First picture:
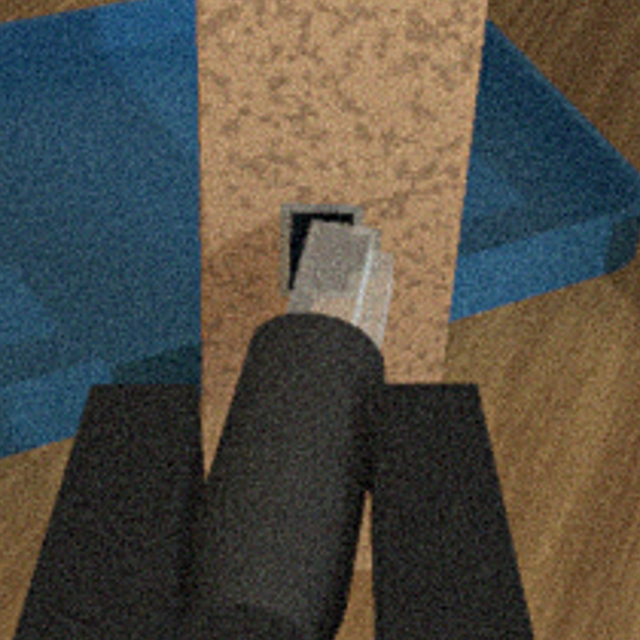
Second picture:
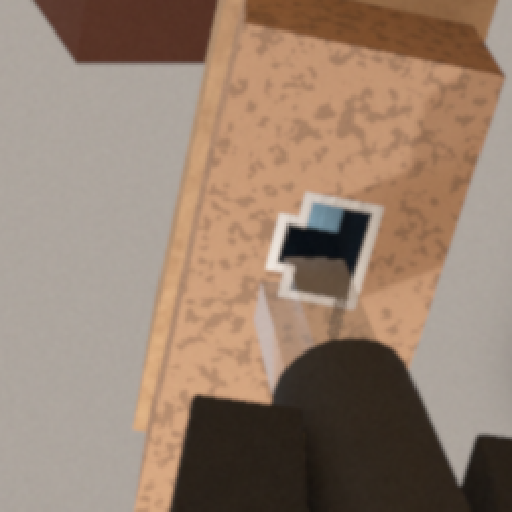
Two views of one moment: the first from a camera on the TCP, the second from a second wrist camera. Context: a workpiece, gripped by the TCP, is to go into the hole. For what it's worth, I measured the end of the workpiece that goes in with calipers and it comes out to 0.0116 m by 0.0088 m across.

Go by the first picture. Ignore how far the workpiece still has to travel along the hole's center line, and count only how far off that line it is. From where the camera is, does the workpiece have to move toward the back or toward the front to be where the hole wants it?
back
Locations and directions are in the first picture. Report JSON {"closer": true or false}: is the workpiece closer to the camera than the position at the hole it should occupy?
{"closer": true}
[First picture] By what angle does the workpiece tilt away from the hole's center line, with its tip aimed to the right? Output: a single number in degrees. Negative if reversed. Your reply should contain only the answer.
10
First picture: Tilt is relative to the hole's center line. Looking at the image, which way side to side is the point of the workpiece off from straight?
Right
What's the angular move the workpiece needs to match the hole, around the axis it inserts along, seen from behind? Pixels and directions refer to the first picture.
3 degrees clockwise
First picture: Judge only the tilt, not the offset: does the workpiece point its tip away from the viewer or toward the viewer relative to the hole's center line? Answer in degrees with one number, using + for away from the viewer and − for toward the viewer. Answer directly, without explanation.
1
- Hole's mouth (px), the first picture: [320, 252]
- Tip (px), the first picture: [343, 263]
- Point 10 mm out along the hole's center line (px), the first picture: [319, 317]
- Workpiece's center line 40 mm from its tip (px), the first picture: [260, 601]
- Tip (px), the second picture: [304, 301]
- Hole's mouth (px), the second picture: [330, 252]
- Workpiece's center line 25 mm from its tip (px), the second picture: [365, 483]
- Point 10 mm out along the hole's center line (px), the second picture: [336, 304]
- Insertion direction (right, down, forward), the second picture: [0.00, -0.34, 0.94]
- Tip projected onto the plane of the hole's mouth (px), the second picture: [303, 273]
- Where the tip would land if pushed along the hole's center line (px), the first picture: [343, 229]
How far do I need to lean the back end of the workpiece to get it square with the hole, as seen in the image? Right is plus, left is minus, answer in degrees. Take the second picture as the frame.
-9°
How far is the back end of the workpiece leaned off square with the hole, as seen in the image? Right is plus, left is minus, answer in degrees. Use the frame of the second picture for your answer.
9°
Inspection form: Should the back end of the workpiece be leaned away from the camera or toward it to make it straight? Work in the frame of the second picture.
The back end should be leaned 4° toward the camera.
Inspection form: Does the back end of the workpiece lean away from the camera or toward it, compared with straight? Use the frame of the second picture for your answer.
The back end leans 4° away from the camera.
